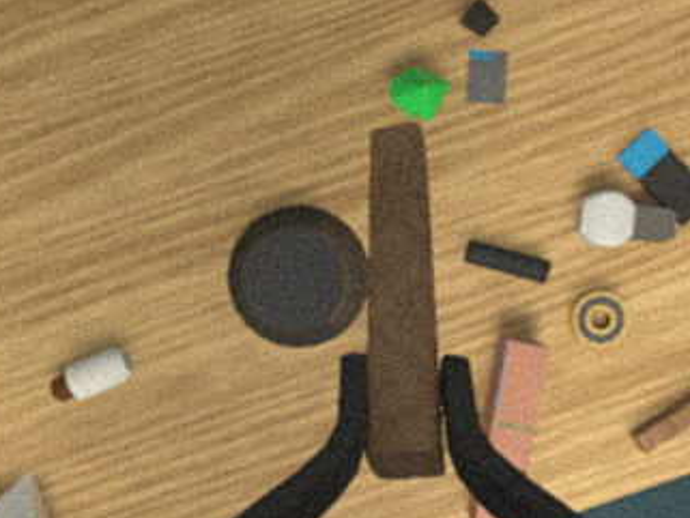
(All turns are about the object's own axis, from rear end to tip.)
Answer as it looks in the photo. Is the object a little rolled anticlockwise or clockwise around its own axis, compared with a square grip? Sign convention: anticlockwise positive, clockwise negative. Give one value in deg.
13.2

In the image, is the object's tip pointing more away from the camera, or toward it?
Away
